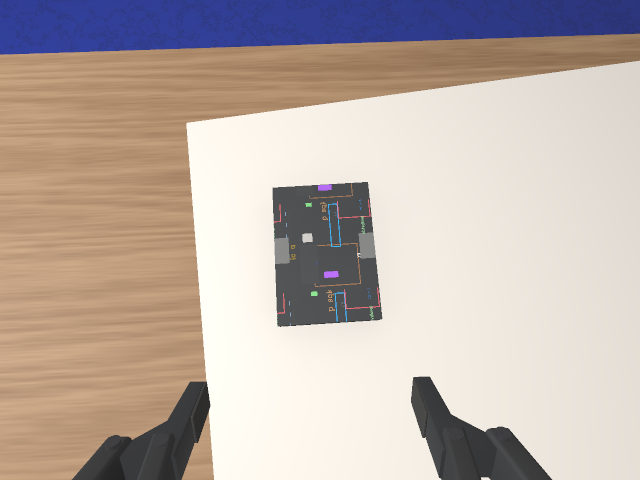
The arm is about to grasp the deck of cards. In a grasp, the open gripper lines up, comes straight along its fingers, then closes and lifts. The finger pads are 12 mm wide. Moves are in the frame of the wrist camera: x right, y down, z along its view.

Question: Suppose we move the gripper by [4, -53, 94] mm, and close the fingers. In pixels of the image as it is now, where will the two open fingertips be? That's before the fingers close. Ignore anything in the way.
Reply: [258, 252] and [382, 250]

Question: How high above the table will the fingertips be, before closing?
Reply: 12 mm

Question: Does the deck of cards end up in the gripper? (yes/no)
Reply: yes

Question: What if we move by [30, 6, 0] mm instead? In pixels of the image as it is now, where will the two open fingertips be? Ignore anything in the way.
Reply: [284, 408] and [486, 404]

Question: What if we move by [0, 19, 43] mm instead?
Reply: [234, 395] and [390, 392]

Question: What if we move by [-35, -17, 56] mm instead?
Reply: [175, 319] and [323, 316]
